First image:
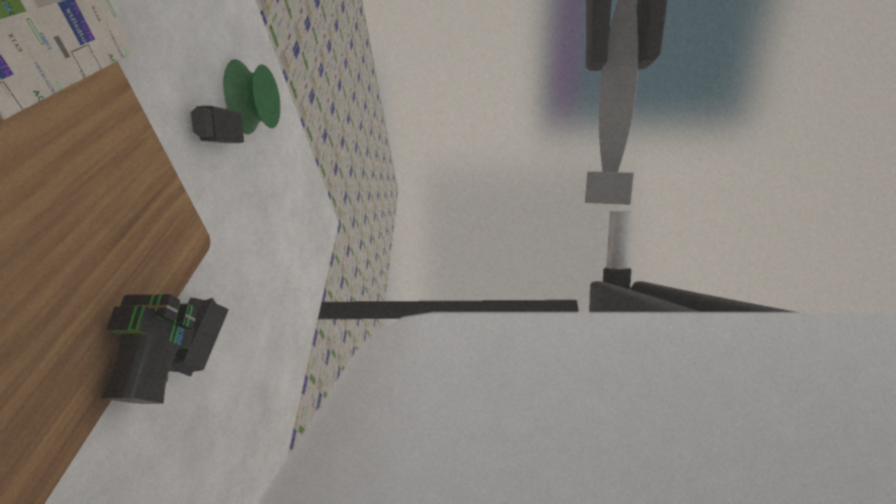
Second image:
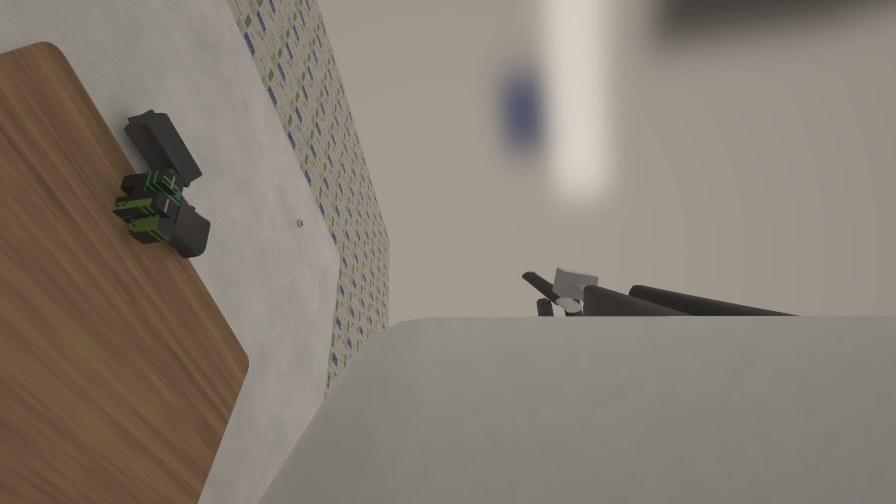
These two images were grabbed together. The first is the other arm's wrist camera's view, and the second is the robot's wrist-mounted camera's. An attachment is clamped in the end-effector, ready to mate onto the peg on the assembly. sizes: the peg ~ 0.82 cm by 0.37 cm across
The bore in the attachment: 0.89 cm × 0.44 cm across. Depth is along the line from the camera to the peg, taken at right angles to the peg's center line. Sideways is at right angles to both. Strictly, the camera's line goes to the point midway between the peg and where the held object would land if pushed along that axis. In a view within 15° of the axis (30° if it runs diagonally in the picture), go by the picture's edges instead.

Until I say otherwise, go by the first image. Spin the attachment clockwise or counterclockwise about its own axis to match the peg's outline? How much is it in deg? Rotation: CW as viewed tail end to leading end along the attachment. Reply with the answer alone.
20° counterclockwise
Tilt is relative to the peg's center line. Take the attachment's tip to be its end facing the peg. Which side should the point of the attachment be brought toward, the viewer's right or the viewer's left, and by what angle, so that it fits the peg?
The viewer's right, 2°
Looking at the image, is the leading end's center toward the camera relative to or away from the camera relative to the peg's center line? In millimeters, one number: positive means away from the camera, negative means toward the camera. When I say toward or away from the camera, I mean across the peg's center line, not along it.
+12.6
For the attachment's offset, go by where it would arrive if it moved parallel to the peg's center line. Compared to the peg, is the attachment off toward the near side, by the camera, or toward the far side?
Toward the far side, 12.6 mm.
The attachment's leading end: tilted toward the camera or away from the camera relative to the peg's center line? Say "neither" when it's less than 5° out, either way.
neither
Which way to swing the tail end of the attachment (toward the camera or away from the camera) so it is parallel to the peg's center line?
away
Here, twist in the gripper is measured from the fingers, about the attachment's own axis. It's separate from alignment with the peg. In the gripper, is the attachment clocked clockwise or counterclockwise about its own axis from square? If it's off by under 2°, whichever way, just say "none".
clockwise
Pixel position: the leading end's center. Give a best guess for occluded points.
[607, 202]
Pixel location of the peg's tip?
[621, 211]
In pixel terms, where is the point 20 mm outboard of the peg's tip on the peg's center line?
[625, 152]
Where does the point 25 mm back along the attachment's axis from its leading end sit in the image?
[613, 134]
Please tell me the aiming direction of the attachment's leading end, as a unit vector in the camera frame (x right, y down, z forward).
[-0.02, 0.98, 0.22]
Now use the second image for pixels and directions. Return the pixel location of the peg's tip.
[574, 308]
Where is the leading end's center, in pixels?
[570, 281]
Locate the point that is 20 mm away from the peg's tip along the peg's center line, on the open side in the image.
[588, 318]
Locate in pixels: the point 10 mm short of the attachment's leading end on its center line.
[577, 286]
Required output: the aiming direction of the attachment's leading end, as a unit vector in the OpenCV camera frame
[-0.03, -0.12, 0.99]
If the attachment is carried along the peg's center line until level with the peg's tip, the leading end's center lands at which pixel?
[569, 281]
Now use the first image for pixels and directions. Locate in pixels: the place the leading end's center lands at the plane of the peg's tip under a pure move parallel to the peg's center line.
[606, 208]
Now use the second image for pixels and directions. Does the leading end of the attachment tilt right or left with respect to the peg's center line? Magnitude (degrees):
1° left
